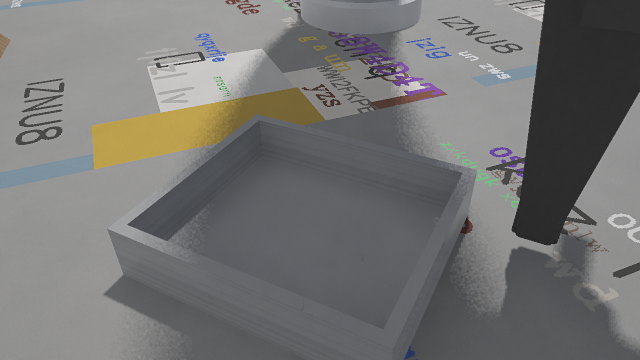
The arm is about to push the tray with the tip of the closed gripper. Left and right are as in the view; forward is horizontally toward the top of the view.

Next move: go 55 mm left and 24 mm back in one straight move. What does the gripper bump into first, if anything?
The tray
